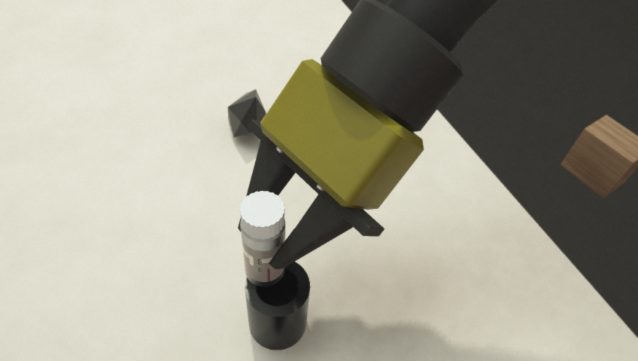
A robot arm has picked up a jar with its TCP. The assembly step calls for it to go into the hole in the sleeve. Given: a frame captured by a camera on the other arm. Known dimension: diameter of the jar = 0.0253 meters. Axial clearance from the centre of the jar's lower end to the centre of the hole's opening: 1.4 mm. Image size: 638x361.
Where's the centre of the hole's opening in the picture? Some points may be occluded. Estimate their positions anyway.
(277, 285)
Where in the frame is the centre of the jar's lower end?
(265, 270)
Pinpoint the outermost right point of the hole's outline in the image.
(298, 284)
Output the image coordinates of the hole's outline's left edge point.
(256, 286)
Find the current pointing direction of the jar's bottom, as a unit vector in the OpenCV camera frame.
[-0.06, 0.63, 0.77]
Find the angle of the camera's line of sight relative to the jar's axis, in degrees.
29.0
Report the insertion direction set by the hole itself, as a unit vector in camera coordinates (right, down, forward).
[-0.06, 0.63, 0.77]
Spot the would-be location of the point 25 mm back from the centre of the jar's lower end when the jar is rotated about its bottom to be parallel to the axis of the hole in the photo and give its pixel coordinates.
(264, 250)
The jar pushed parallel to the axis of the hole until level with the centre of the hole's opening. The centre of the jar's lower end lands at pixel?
(265, 271)
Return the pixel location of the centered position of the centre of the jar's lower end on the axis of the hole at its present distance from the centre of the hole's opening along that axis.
(277, 284)
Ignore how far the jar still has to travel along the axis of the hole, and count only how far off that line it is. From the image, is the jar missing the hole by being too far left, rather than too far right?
Yes
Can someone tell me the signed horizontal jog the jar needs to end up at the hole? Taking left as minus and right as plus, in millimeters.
+7.7 mm
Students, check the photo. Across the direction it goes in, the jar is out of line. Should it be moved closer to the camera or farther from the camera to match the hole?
Closer
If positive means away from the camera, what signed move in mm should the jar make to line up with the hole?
-10.5 mm
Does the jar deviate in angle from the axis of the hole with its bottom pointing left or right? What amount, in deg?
0.0°
